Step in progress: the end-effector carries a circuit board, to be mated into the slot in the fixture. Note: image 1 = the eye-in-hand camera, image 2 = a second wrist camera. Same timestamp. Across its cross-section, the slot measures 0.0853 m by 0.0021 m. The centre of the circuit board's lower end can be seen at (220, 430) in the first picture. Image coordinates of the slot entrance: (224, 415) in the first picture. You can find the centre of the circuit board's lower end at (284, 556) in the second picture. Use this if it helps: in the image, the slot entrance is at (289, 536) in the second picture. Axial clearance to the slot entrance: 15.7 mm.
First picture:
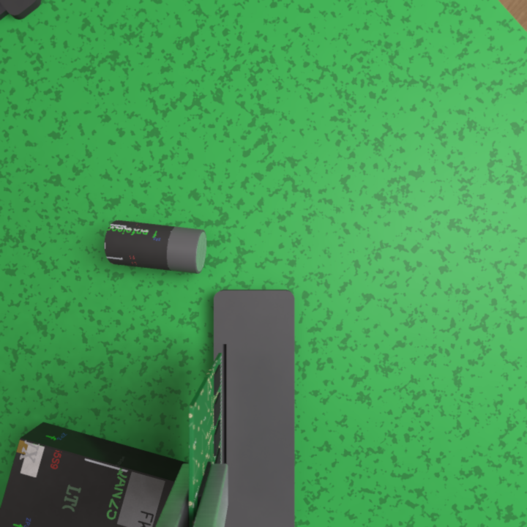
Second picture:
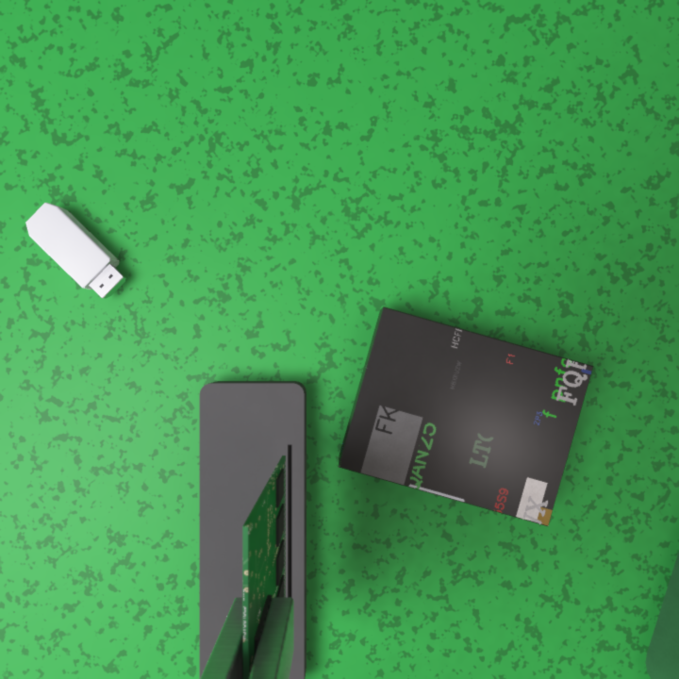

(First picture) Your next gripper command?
It's lined up and straight, so push it straight in.
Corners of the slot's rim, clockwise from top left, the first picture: (222, 346), (226, 346), (226, 484), (222, 484)
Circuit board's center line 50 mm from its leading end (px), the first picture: (197, 509)
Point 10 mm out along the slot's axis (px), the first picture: (222, 425)
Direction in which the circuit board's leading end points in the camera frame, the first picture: [0.00, 0.00, 1.00]
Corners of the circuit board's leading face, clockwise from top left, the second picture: (282, 460), (286, 460), (286, 652), (282, 652)
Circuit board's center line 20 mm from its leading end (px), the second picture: (275, 588)
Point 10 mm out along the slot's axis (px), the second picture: (286, 548)
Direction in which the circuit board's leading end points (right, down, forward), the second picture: [0.00, 0.00, 1.00]
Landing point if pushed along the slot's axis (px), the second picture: (289, 536)
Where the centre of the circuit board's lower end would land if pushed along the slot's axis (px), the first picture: (224, 415)
